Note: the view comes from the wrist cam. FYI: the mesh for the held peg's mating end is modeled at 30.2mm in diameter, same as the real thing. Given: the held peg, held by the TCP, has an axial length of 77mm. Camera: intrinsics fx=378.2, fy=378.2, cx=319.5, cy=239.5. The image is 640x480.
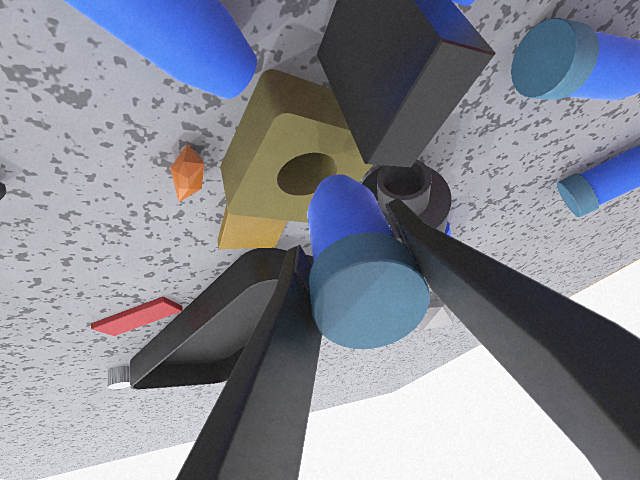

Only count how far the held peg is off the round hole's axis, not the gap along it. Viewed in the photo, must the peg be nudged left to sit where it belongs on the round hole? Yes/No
Yes
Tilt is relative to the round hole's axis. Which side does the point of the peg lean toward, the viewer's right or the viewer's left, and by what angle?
The viewer's right, 2°
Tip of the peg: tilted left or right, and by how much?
Right by 2°
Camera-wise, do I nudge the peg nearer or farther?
farther
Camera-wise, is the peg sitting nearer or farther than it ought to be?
nearer
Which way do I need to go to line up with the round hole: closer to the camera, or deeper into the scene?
Deeper into the scene.
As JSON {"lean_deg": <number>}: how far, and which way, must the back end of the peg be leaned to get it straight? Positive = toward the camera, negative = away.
{"lean_deg": -28}
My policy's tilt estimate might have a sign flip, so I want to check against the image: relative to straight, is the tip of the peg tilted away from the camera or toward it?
The tip is tilted away from the camera.
